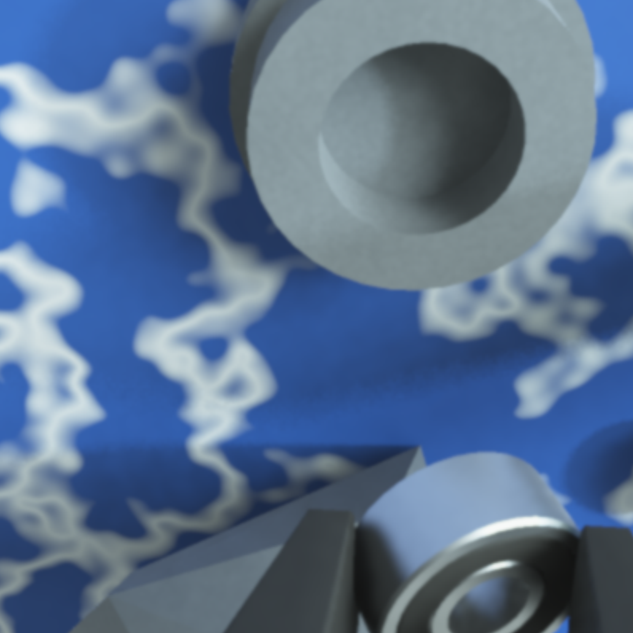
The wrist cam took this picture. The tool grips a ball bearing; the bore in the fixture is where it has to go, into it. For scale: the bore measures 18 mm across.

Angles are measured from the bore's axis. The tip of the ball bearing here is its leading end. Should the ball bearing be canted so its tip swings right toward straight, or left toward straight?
Right
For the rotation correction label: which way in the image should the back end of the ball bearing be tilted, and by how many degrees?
Left, 17°
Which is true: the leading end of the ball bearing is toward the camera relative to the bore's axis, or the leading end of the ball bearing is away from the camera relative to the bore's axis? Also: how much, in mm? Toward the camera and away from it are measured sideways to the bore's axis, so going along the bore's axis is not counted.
away, 21 mm
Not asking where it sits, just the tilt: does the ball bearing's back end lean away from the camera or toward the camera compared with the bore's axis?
away
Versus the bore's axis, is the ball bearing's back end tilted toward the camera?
no
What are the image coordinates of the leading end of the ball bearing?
(448, 537)
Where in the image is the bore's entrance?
(422, 144)
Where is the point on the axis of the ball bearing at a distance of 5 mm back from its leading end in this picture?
(475, 585)
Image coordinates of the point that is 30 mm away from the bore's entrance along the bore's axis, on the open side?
(473, 355)
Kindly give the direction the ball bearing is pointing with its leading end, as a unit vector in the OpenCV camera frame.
[-0.35, -0.56, 0.75]
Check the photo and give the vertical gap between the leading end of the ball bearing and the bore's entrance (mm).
25 mm
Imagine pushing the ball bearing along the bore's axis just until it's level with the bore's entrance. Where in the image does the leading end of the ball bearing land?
(416, 346)
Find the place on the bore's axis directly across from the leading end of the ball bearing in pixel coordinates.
(462, 310)
